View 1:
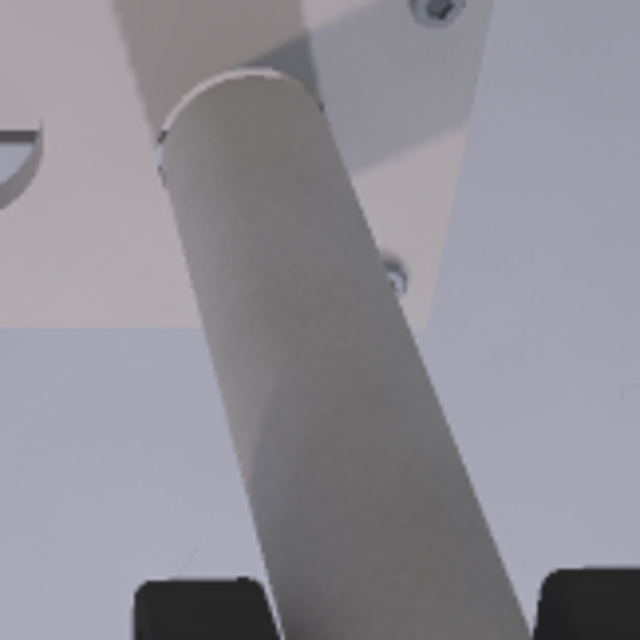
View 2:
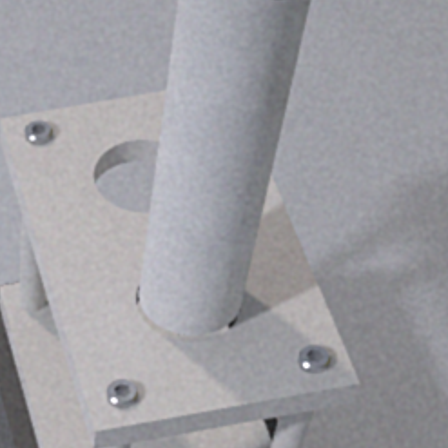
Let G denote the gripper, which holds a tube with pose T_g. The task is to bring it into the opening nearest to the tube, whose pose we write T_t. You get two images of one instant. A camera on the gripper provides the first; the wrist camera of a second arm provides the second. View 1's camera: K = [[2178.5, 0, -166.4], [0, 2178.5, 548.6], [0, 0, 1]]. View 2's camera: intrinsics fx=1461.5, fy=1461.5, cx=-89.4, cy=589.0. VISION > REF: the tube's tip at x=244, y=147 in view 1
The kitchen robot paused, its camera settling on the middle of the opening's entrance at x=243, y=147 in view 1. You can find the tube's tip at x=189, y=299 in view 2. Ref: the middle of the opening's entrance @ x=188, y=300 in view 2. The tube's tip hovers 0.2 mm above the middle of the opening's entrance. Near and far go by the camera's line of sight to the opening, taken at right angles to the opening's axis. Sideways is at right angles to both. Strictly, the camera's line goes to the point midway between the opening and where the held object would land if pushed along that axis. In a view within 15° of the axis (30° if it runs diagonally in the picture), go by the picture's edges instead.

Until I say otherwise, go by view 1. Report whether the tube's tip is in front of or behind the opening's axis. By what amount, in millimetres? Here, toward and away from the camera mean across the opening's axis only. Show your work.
View 1: tip at x=244, y=147, opening at x=243, y=147
View 2: tip at x=189, y=299, opening at x=188, y=300
Let g be the gap along the axis, d the offset away from view 1's camera, and s the offset to the right in view 1
s ≈ 0.1 mm
In view 1 it looks 0.0 mm out along the axis: 0.49 g + 0.87 d = 0.0
In view 2 it looks 0.1 mm out along the axis: 0.65 g - 0.55 d - 0.52 s = 0.1
Solving: g = 0.2 mm, d = -0.1 mm
Answer: In front, 0.1 mm

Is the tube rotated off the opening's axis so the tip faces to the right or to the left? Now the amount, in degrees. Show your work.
Tip at x=244, y=147
50 mm back along its center line: x=342, y=446
If it were straight, that would be at x=344, y=447
The difference has a component of 2.3 px to the left
At about 13.12 px/mm, that's 2.3 / 13.12 = 0.2 mm
Its tail end leans asin(0.2 / 50) = 0° that way
Answer: 0°

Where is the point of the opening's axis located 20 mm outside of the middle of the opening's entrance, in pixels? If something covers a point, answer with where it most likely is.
x=278, y=253

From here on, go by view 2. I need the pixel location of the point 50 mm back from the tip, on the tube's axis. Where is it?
x=236, y=41

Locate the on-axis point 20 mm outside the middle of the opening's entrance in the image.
x=204, y=210

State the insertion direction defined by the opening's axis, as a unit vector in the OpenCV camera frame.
[0.05, 0.49, 0.87]

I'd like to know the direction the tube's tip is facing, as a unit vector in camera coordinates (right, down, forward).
[0.05, 0.49, 0.87]

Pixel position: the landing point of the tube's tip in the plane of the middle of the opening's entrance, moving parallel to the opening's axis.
x=189, y=300

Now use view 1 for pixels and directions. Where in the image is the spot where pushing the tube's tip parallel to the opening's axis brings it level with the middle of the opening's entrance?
x=243, y=146
